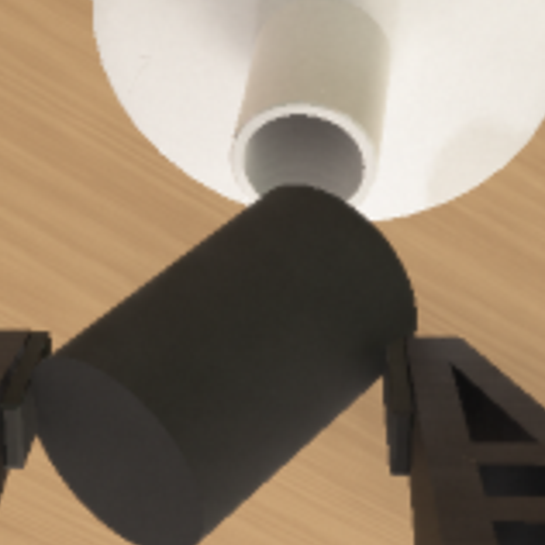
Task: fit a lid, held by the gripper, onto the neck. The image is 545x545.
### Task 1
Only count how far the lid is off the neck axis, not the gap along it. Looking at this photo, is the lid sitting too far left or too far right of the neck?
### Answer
It's sitting too far right.

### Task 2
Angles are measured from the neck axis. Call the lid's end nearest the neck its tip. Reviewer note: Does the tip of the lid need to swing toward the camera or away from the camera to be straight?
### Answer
The tip needs to swing 4.2° away from the camera.

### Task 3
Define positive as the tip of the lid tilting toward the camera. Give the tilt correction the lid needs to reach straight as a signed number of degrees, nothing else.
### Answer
-4.2

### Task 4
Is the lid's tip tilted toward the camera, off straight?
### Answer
Yes.

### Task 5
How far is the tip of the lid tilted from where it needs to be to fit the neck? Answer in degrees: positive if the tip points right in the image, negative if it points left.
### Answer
+31.9°

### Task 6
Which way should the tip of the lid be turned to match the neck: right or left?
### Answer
Left

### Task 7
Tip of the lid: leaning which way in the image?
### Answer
Right
